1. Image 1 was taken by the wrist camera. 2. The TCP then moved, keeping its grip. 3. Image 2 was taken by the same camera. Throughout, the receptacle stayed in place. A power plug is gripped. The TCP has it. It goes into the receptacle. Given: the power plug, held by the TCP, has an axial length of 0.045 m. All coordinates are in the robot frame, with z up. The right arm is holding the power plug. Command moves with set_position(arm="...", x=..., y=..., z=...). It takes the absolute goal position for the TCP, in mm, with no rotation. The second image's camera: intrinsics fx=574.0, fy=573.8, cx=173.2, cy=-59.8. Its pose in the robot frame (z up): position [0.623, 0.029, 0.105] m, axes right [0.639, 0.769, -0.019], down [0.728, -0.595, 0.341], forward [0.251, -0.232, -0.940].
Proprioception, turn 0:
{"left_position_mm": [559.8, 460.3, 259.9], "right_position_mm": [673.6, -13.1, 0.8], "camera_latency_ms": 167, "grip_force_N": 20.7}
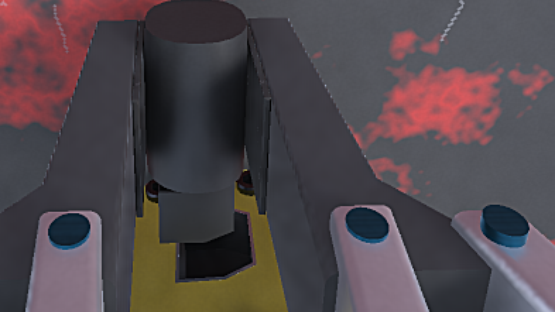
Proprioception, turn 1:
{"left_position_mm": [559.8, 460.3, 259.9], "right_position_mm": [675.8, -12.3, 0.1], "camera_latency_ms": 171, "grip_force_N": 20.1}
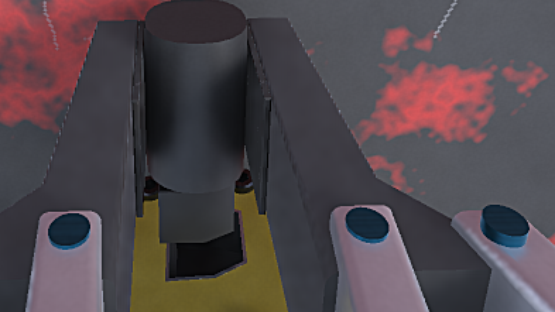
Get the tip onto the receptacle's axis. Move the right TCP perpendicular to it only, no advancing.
set_position(arm="right", x=676.6, y=-11.1, z=0.1)
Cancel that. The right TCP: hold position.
set_position(arm="right", x=675.8, y=-12.3, z=0.1)
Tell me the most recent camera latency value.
171 ms
